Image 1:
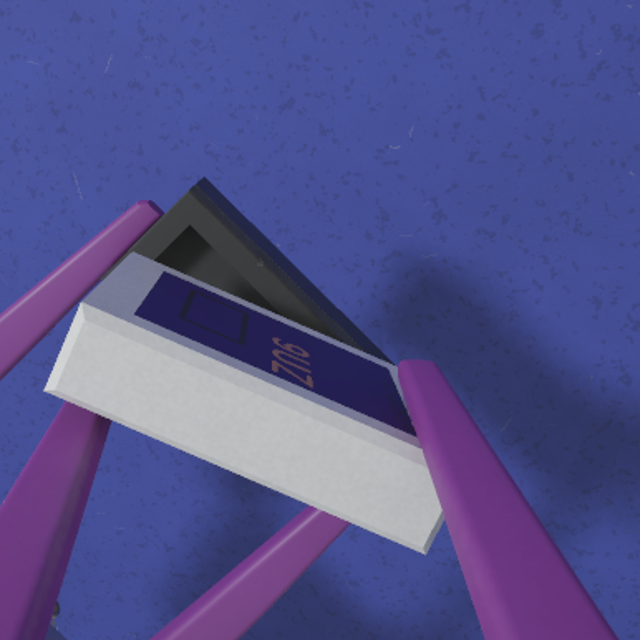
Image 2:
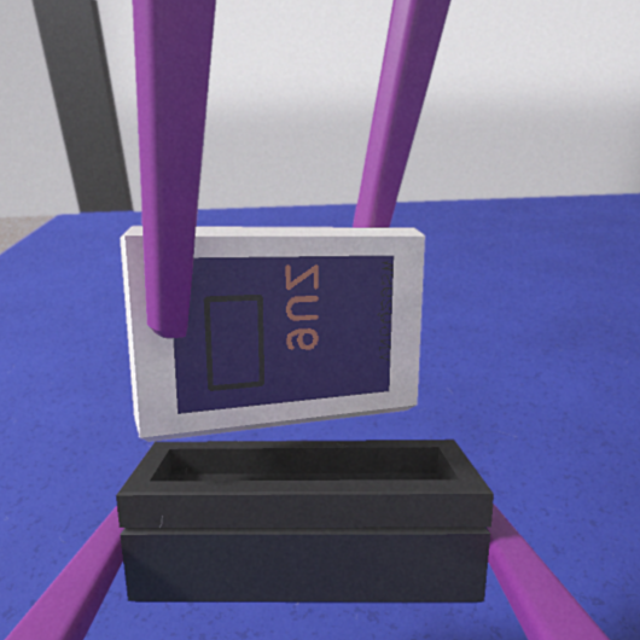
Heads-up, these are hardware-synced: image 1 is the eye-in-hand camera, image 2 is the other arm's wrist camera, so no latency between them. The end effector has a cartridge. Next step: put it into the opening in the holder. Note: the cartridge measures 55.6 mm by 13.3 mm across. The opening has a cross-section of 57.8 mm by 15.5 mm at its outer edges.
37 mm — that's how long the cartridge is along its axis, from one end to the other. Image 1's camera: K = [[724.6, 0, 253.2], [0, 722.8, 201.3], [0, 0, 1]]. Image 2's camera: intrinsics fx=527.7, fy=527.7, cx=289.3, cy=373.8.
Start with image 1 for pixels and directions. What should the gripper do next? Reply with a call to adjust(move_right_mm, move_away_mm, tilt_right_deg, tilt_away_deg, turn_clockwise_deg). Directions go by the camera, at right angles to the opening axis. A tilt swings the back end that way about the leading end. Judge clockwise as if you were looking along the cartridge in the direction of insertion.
adjust(1.6, 5.3, -2, 1, 21)
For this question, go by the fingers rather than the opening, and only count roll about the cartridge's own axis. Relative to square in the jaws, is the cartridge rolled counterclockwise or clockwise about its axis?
clockwise
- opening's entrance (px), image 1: (268, 356)
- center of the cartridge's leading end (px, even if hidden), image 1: (261, 344)
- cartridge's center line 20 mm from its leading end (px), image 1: (259, 386)
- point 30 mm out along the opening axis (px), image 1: (260, 426)
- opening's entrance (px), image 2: (302, 463)
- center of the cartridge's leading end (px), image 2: (280, 417)
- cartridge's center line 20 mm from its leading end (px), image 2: (278, 318)
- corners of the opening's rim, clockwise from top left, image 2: (169, 448), (438, 447), (459, 479), (149, 481)
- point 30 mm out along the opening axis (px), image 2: (300, 314)
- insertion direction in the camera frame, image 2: [0.02, 0.97, 0.26]
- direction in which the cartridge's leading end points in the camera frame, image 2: [0.01, 0.97, 0.22]
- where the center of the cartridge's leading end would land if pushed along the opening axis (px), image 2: (281, 456)
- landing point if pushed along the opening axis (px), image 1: (263, 329)
